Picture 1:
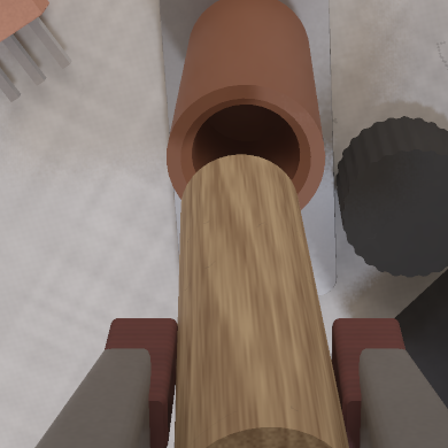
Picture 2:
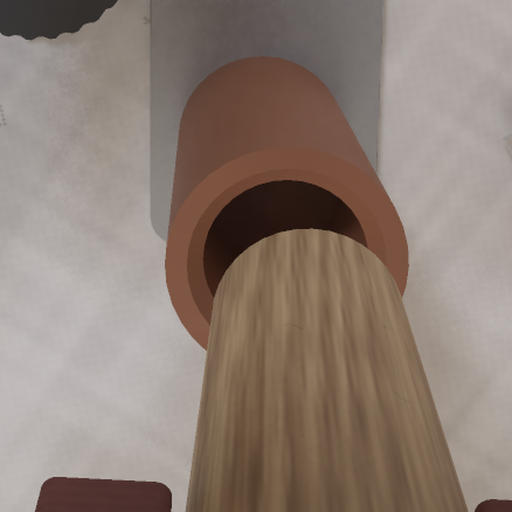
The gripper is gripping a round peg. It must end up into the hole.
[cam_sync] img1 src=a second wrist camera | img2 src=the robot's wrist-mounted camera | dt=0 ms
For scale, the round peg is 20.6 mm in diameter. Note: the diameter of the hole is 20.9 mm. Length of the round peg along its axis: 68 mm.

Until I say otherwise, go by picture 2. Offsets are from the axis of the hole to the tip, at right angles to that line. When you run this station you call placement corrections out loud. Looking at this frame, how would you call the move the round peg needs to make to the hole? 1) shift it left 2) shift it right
1
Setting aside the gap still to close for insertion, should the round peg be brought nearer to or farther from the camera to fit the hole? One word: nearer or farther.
farther
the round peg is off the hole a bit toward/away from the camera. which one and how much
toward, 0.7 mm
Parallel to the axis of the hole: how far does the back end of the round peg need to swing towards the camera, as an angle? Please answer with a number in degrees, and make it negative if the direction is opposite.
-1
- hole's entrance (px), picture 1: (245, 159)
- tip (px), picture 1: (239, 208)
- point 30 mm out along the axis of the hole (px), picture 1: (243, 238)
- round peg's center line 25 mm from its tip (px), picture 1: (246, 287)
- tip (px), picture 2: (307, 320)
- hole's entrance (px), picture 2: (286, 265)
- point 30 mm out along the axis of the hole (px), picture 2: (310, 382)
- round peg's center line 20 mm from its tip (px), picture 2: (315, 415)
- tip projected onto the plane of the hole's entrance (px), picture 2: (293, 258)
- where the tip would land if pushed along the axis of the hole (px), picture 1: (241, 163)
